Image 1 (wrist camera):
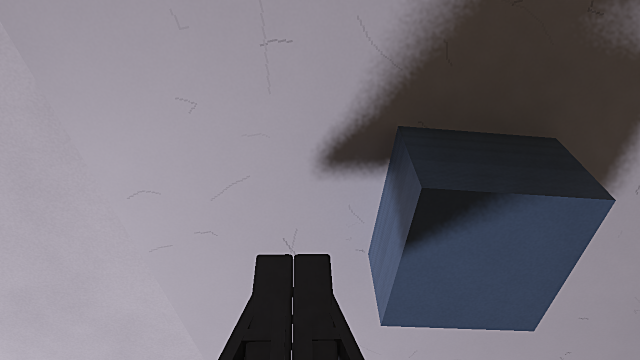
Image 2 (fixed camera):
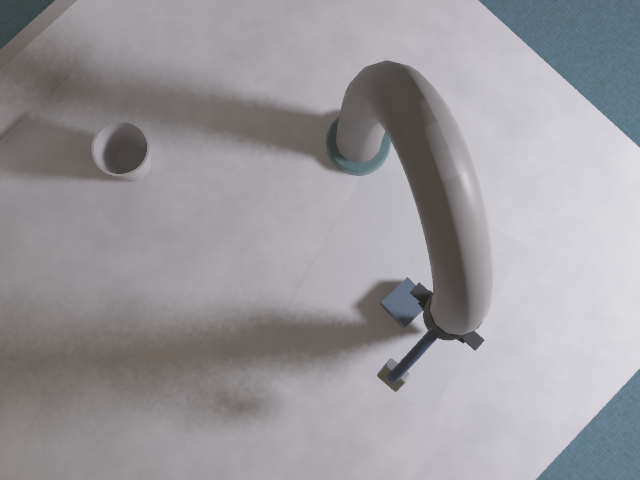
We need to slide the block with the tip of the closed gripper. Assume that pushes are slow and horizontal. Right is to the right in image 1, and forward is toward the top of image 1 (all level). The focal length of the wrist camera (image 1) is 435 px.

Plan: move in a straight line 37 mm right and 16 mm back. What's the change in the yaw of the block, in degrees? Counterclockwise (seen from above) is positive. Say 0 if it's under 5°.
34

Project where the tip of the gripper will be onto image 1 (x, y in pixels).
(421, 298)

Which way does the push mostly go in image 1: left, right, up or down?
right

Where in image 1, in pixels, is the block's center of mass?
(468, 232)

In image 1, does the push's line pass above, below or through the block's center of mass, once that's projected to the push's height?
Below it
